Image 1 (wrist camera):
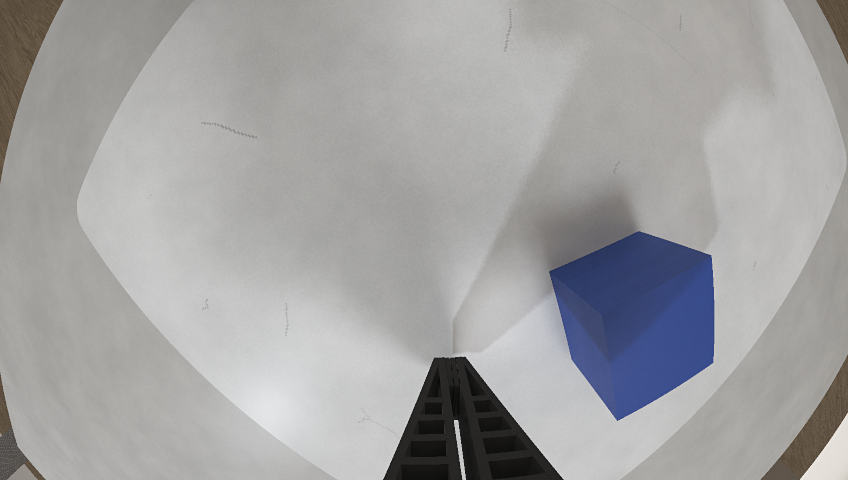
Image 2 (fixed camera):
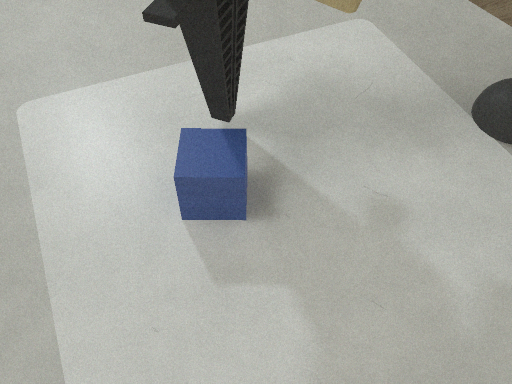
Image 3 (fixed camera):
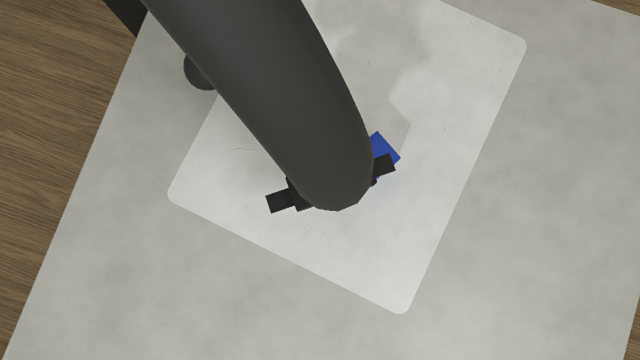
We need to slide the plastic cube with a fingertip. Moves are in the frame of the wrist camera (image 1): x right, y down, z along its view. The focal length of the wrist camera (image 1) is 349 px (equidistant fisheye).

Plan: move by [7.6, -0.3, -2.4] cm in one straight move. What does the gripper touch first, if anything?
The plastic cube
